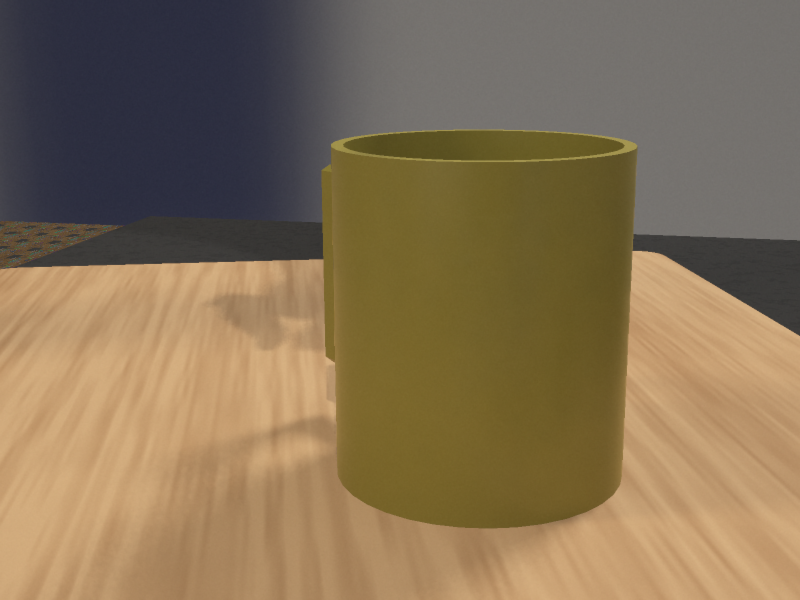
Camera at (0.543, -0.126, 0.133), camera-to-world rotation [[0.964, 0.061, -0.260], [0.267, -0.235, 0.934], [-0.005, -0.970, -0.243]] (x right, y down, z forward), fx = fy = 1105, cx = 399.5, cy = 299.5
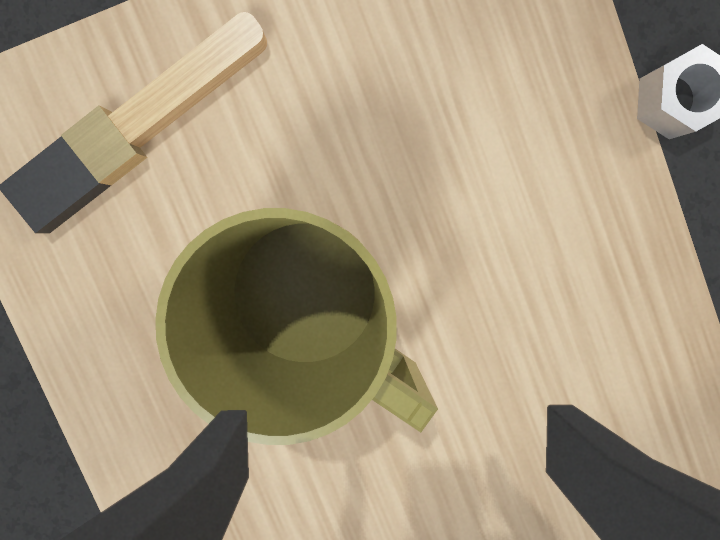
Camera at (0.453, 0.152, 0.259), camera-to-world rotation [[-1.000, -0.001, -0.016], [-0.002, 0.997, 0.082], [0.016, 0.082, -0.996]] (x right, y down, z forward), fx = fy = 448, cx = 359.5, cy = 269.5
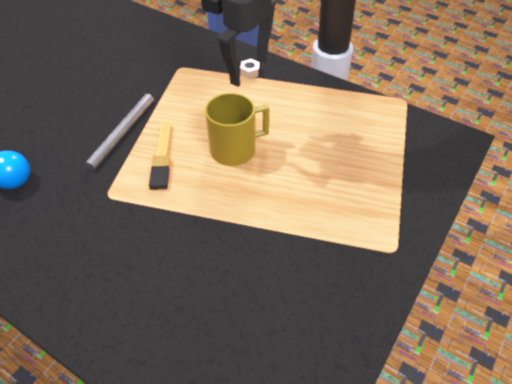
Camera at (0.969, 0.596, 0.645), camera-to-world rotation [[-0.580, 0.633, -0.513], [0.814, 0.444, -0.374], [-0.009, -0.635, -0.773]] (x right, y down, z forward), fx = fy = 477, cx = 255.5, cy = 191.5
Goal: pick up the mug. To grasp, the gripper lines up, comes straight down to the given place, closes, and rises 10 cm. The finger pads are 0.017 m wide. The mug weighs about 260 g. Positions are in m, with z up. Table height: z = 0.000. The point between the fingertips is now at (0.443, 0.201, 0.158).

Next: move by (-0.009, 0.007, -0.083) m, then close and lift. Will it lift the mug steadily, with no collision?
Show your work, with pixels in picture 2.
Open fingertips: (315, 367) and (482, 365)
Their height above the table: 0.075 m
Way in: clear.
The fingers overlap it by 0.024 m from their tips.
Width at the pads: 0.024 m
Once gripped, the pads press on it about 10° from head-on.
Weight: about 260 g
Center of mass: (306, 311), 0.037 m horizontally from the middle of where it's gripped
The pads can hold that.
Answer: Yes

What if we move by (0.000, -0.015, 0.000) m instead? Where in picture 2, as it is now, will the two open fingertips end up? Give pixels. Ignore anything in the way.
(246, 380) and (548, 375)
